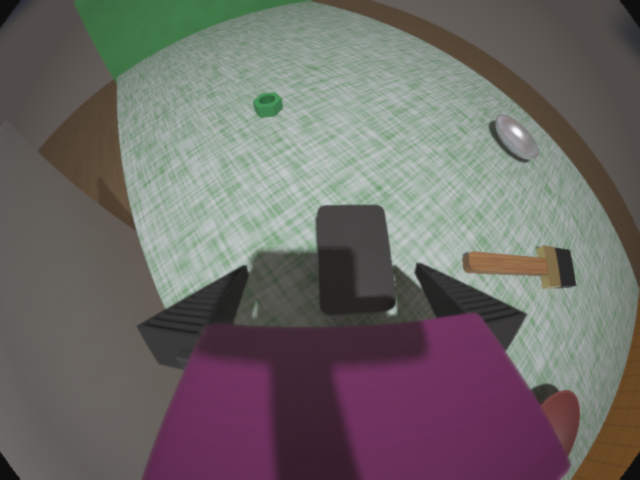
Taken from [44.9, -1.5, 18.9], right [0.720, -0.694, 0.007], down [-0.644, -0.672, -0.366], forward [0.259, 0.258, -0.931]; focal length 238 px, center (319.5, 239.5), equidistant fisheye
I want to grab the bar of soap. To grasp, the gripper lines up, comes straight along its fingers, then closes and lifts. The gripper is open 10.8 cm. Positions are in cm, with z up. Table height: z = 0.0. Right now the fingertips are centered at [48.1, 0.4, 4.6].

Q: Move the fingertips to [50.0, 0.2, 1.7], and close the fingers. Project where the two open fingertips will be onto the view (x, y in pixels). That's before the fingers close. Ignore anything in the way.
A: [279, 264] and [417, 262]

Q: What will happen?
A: It's held firmly, and lifts cleanly.

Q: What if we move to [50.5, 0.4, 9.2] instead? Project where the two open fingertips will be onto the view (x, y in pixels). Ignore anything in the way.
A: [261, 212] and [468, 213]

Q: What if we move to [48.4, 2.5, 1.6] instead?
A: [246, 258] and [384, 256]

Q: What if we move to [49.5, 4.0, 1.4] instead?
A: [246, 237] and [378, 236]

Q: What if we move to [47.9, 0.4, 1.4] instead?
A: [258, 282] and [398, 279]

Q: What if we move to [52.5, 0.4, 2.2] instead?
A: [301, 240] and [433, 238]

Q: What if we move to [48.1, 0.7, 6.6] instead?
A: [235, 257] and [423, 254]

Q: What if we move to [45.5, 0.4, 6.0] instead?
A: [210, 293] and [397, 292]

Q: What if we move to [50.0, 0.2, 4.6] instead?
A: [272, 253] and [432, 250]
